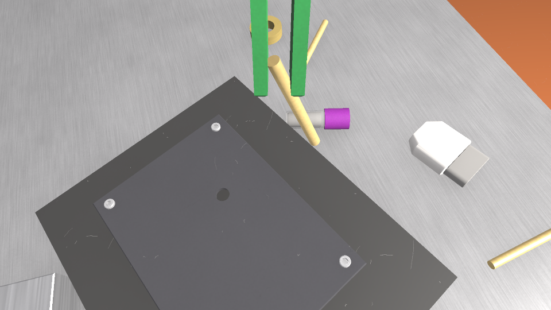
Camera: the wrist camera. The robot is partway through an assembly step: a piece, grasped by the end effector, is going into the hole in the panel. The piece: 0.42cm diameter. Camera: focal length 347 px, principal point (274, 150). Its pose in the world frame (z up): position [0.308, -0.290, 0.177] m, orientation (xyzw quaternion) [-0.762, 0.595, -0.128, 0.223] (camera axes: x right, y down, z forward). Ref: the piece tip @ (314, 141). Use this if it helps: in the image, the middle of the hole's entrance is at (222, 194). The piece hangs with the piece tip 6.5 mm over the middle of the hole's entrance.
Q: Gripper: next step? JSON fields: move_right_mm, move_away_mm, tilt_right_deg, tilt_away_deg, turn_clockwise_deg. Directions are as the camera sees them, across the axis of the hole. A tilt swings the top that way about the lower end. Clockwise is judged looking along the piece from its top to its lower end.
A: {"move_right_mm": -40.8, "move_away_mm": -12.6, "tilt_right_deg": 16, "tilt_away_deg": -2, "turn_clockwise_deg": 0}
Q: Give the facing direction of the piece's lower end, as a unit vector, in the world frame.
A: [0.09, -0.26, -0.96]
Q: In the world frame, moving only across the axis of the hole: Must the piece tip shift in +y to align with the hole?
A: yes
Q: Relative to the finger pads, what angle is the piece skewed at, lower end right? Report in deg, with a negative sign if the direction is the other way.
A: 20
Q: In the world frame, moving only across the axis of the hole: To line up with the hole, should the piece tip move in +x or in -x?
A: -x
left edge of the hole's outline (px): (215, 195)
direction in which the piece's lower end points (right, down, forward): [0.34, 0.45, 0.83]
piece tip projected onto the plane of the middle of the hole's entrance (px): (314, 149)
